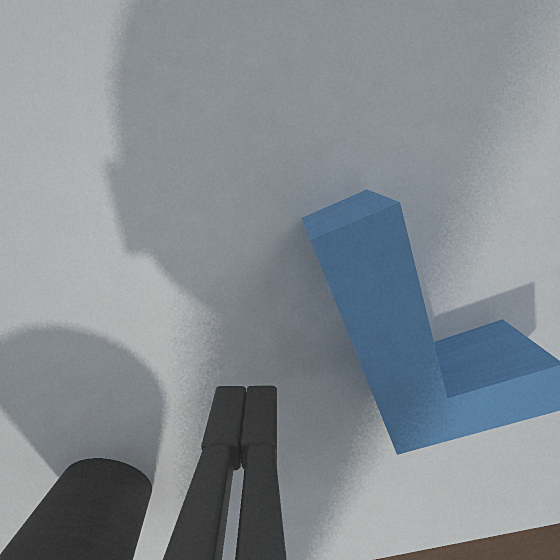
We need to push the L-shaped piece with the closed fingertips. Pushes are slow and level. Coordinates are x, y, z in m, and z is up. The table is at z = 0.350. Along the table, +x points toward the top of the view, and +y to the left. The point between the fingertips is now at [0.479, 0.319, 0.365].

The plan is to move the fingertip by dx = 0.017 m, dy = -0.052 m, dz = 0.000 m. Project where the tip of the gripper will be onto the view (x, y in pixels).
[404, 358]

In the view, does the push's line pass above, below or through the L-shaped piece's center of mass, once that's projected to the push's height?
Through it

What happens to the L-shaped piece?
It slides along with almost no turn.

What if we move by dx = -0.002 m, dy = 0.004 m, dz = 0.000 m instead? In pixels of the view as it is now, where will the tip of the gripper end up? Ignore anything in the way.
[236, 402]
